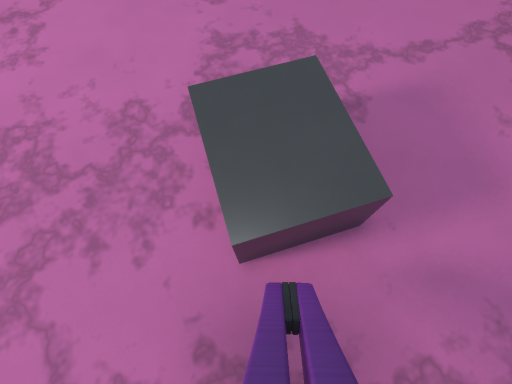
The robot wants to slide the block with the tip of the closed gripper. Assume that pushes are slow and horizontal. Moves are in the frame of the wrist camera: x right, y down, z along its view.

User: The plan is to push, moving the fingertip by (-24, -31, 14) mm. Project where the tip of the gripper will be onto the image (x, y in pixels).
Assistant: (227, 204)

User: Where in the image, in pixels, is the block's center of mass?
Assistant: (277, 159)

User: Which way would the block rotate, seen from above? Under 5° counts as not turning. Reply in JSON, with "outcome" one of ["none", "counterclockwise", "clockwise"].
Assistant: {"outcome": "clockwise"}
